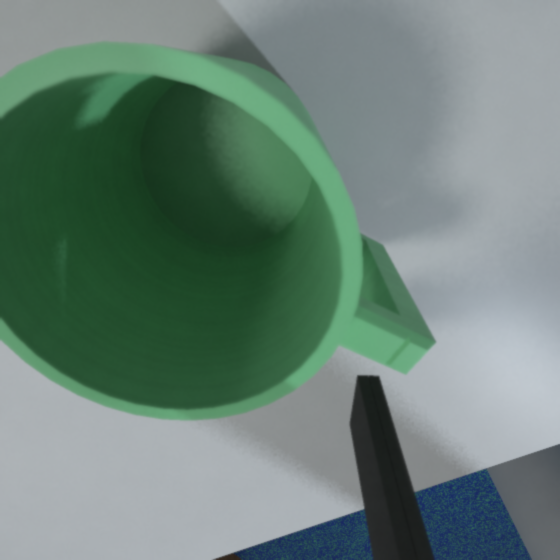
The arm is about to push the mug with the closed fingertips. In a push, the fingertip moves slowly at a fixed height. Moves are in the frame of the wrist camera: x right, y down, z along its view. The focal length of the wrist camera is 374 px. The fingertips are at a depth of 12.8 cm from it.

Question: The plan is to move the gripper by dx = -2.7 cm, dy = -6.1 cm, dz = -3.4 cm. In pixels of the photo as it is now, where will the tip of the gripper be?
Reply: (286, 200)

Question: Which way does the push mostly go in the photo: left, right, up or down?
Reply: up

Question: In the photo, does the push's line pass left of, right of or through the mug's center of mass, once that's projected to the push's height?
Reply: Right of it

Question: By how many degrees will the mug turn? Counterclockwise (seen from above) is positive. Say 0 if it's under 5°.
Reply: 43
